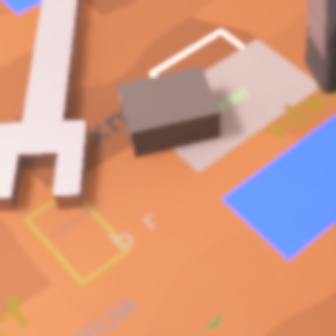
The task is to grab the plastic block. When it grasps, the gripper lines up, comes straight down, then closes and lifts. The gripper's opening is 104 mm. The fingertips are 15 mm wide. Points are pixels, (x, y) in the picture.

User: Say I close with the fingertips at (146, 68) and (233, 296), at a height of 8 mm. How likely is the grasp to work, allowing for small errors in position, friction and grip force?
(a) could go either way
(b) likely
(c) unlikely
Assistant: b
